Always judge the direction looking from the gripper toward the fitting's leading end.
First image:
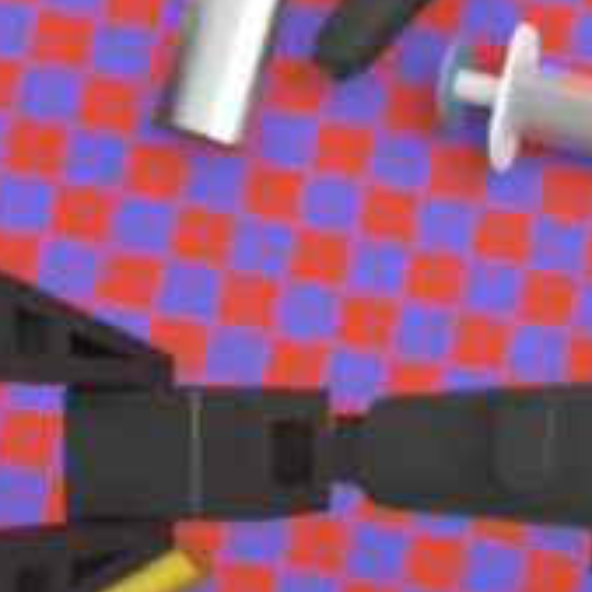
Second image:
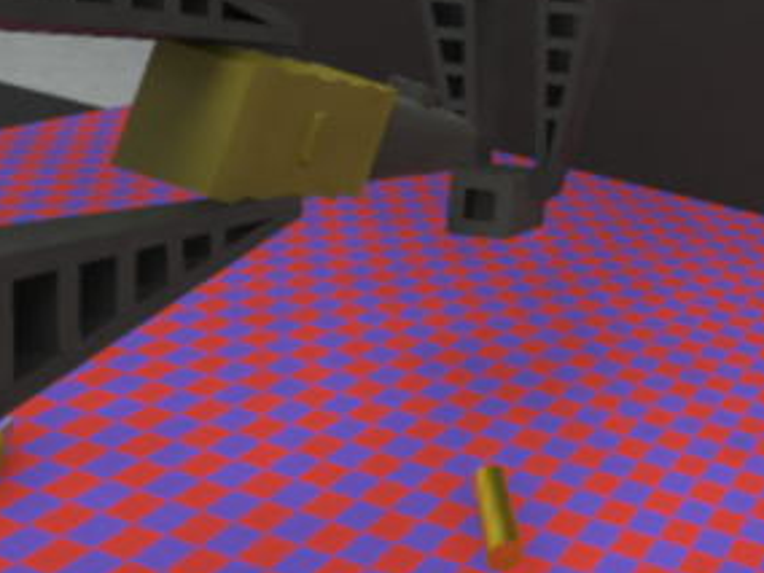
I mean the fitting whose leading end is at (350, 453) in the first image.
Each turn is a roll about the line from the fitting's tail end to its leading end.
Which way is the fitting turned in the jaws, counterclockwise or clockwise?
clockwise

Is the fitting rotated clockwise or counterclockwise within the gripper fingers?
clockwise
